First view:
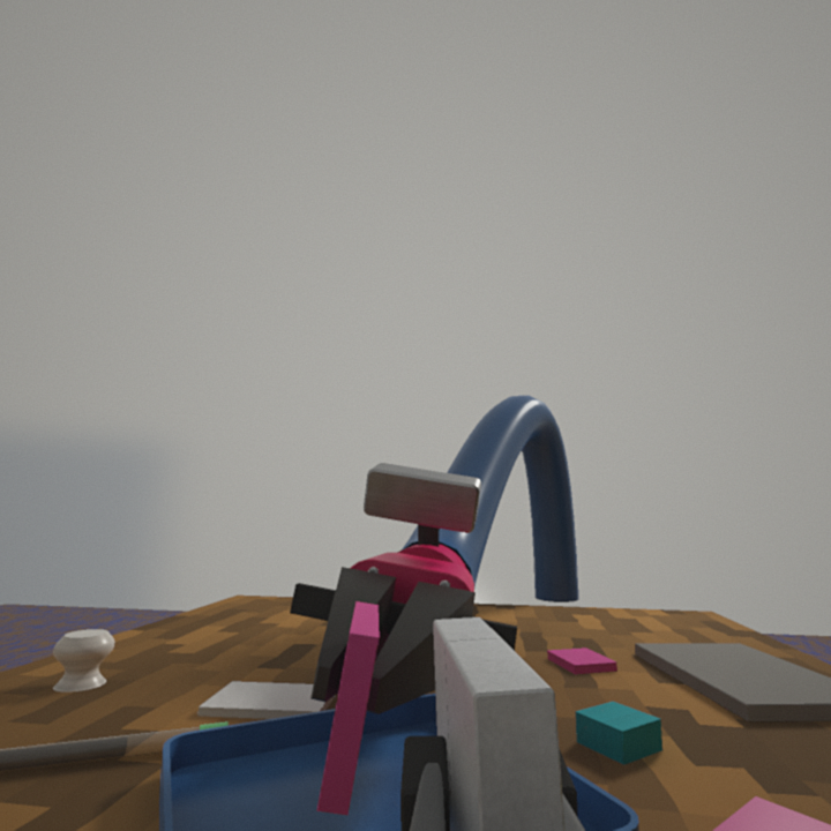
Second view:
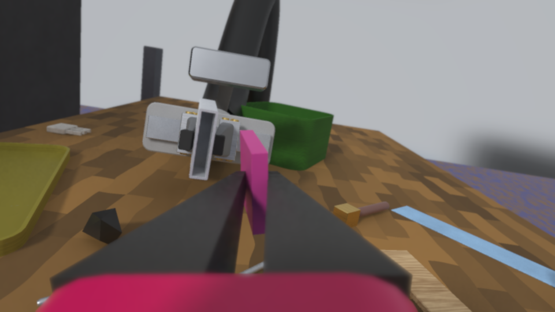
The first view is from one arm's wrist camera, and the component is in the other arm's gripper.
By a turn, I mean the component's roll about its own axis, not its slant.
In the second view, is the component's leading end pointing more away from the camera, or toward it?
Away
